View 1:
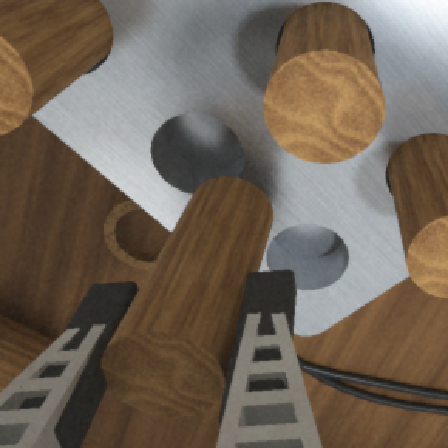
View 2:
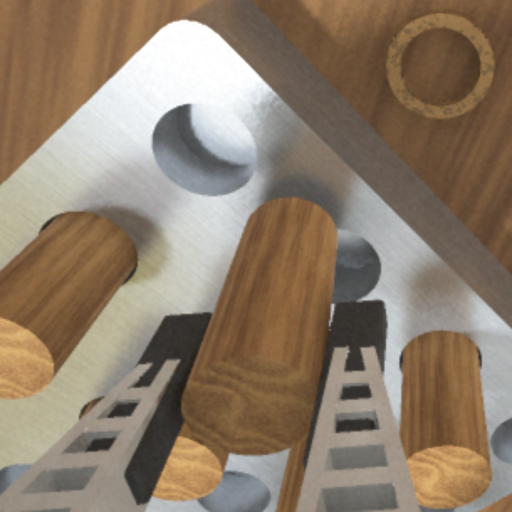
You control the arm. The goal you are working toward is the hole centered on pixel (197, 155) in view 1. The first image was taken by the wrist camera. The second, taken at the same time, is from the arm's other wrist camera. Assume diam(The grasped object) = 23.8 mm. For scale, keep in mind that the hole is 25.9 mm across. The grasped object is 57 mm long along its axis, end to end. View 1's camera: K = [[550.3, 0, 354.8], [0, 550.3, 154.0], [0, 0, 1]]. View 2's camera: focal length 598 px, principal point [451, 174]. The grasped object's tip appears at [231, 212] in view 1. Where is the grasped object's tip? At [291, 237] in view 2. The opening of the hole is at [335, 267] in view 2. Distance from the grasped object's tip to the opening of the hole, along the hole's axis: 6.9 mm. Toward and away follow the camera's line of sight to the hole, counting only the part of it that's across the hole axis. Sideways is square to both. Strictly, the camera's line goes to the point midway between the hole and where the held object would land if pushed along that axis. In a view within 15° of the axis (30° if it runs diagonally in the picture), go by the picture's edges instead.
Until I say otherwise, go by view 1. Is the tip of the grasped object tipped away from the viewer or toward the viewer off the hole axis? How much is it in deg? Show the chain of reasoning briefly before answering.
If it were straight, the grasped object would be seen about 34° from end-on
It's seen about 36° from end-on
Its rear end leans 36 - 34 = 2° away from the viewer, so its tip points toward the viewer
Answer: 2 deg toward
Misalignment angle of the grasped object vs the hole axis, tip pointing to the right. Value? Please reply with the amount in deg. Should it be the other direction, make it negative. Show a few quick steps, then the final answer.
Tip at [231, 212]
50 mm back along its center line: [174, 349]
If it were straight, that would be at [192, 347]
The difference has a component of 16.4 px to the left
At about 5.04 px/mm, that's 16.4 / 5.04 = 3.3 mm
Its rear end leans asin(3.3 / 50) = 4° that way, so its tip points to the right
Answer: 4
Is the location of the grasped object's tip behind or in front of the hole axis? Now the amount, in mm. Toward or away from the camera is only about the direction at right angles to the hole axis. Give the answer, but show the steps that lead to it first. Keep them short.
View 1: tip at [231, 212], hole at [197, 155]
View 2: tip at [291, 237], hole at [335, 267]
Let g be the gap along the axis, d the offset away from view 1's camera, and s the offset to the right in view 1
s ≈ 14.3 mm
In view 1 it looks 10.9 mm out along the axis: 0.49 g + 0.87 d - 0.08 s = 10.9
In view 2 it looks -5.5 mm out along the axis: 0.59 g - 0.8 d - 0.12 s = -5.5
Solving: g = 7.0 mm, d = 9.9 mm
Answer: 9.9 mm behind
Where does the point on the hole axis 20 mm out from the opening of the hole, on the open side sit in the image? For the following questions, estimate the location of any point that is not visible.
[180, 192]
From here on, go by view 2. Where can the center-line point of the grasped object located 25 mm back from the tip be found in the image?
[277, 297]
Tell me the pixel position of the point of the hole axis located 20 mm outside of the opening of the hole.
[324, 314]
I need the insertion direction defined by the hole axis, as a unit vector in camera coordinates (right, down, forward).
[-0.04, -0.45, 0.89]
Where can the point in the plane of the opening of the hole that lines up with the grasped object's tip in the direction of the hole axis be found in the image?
[296, 223]
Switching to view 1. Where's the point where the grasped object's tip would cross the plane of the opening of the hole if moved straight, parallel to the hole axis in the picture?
[235, 200]
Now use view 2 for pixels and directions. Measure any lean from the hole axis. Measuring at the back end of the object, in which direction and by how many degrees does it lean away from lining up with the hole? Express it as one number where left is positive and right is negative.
-4°
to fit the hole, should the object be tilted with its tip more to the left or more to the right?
right
